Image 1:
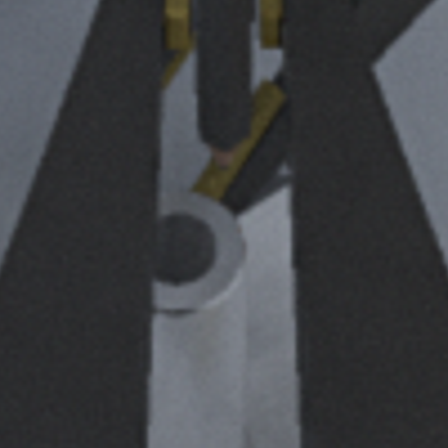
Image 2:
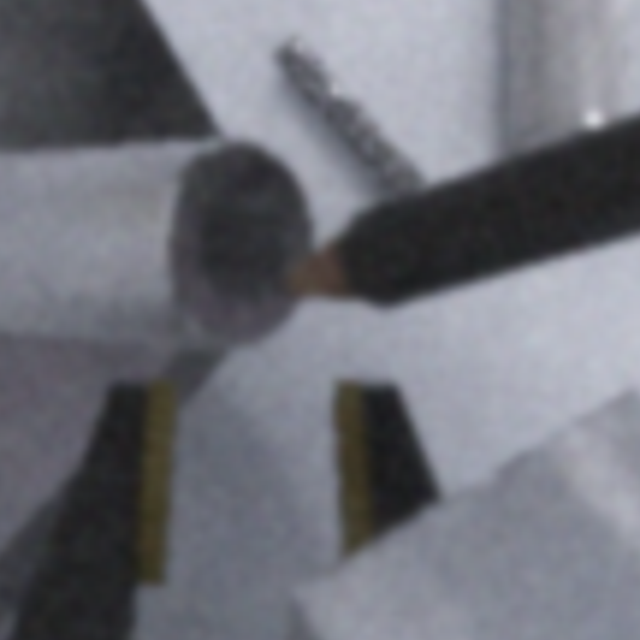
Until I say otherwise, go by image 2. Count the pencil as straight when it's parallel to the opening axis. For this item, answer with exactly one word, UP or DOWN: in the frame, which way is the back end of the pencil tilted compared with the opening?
UP

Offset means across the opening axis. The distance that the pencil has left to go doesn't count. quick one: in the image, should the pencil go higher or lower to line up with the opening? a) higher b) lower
a

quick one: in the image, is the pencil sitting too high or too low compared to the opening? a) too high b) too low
b

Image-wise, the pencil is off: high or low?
Low

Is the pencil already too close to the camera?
Yes
